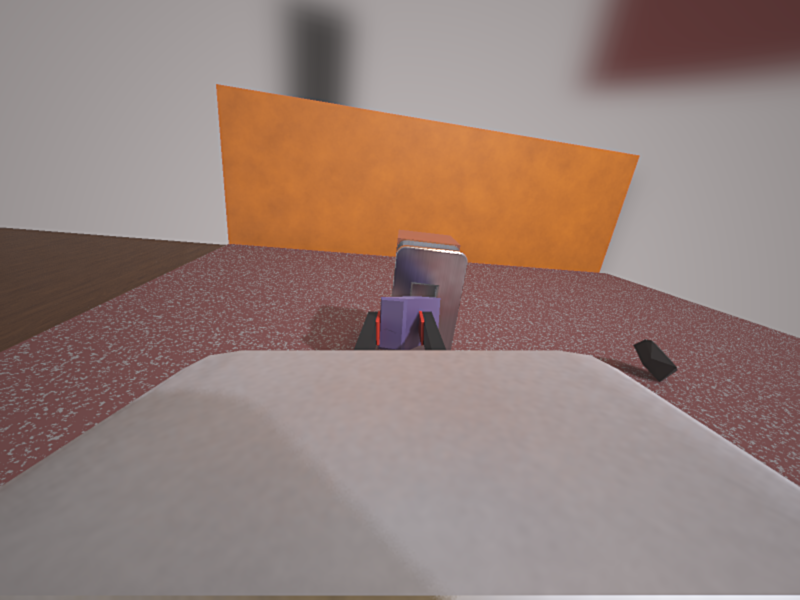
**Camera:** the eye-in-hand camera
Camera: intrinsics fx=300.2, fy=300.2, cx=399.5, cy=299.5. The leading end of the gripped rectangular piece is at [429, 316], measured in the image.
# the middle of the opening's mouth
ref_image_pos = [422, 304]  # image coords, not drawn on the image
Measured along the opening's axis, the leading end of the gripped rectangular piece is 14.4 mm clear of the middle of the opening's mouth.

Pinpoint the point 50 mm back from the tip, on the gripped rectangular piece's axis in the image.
[392, 324]
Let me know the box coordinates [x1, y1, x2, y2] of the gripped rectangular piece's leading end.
[420, 298, 438, 334]
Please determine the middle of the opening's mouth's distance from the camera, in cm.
17.9 cm
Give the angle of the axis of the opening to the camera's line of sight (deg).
21 degrees
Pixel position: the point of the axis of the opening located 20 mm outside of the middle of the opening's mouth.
[424, 317]
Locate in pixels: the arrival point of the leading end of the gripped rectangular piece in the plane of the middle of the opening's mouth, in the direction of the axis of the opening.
[427, 306]
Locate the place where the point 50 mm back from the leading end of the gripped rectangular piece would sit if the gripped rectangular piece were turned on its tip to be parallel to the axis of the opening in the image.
[439, 365]
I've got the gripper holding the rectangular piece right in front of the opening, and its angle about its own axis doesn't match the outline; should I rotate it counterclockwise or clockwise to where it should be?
Rotate it 6° clockwise.
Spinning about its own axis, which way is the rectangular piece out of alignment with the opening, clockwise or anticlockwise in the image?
It's out anticlockwise.
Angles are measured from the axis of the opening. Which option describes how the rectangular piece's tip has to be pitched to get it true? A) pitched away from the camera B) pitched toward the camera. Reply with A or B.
B
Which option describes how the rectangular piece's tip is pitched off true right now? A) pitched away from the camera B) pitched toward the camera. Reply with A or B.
A
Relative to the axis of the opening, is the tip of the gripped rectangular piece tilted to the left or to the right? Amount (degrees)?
right, 18 degrees
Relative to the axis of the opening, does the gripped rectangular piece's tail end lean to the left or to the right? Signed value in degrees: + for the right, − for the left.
-18
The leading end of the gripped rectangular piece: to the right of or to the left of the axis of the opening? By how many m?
right, 0.003 m
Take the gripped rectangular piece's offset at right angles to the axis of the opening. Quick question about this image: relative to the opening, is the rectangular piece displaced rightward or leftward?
It's displaced rightward.
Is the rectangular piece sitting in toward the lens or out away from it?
out
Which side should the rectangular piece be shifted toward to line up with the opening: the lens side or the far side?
the lens side
